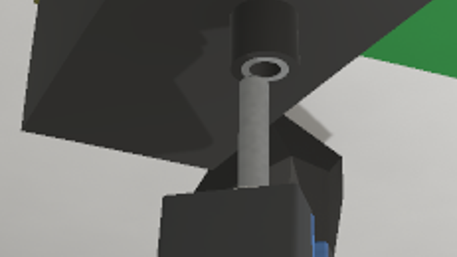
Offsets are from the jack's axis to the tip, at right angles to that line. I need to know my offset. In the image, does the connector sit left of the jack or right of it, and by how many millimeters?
Left of it, 1.5 mm

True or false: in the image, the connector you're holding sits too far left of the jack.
True
